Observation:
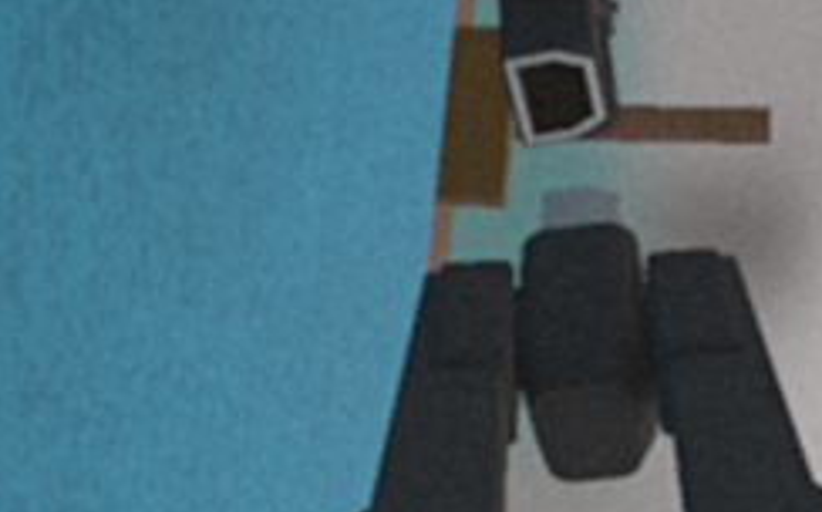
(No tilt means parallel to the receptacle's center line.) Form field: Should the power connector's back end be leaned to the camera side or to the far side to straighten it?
The back end should be leaned 6° to the far side.
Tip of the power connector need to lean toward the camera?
Yes
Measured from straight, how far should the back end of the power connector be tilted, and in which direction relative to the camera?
6°, away from the camera
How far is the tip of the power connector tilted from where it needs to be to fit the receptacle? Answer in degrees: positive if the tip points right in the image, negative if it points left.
+4°
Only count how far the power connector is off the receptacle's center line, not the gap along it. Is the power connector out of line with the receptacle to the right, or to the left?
right
